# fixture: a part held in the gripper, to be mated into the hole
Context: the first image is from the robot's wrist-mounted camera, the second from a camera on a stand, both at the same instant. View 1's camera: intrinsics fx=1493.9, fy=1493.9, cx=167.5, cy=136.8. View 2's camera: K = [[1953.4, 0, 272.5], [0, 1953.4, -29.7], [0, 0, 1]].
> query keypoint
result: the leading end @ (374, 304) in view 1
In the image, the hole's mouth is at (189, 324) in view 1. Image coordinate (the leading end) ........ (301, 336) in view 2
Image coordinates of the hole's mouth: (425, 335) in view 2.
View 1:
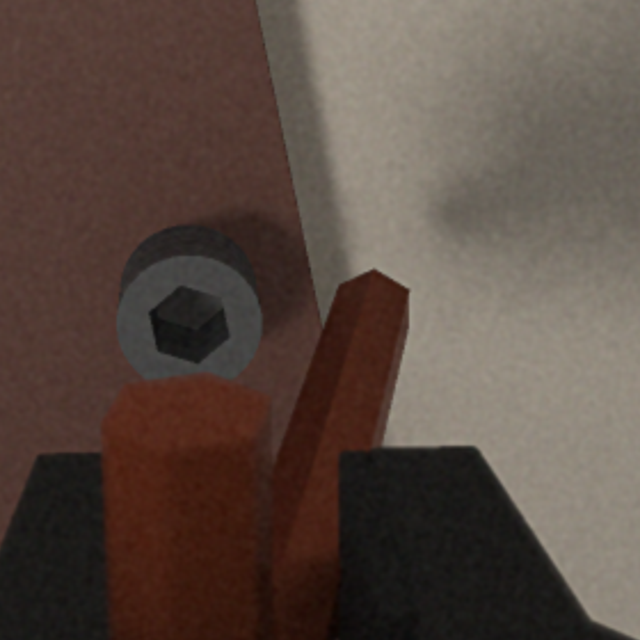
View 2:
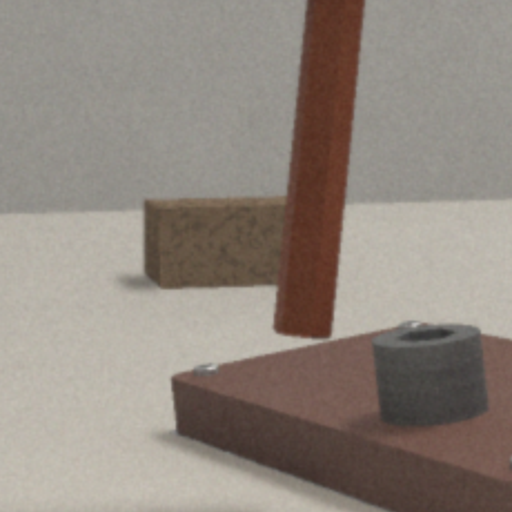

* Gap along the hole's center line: 3.3 mm

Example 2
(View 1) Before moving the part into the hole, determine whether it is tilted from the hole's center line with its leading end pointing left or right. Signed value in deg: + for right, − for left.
14

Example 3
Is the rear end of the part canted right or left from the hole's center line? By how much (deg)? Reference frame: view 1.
14° left
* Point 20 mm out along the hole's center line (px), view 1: (191, 401)

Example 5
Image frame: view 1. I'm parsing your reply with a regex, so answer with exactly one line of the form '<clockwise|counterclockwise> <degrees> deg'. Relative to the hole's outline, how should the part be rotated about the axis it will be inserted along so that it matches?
counterclockwise 11 deg

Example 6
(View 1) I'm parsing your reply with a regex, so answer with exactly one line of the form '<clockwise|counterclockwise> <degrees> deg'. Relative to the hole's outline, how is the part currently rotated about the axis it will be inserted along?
clockwise 11 deg
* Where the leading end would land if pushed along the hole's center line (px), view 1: (370, 293)
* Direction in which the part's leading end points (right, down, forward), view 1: [0.24, -0.28, 0.93]
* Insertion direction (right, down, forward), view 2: [0.11, 0.99, -0.01]
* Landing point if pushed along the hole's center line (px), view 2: (304, 360)
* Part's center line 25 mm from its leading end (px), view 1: (342, 413)
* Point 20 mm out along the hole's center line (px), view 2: (409, 195)

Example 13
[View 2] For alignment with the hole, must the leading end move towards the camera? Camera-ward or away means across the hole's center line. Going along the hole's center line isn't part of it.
No
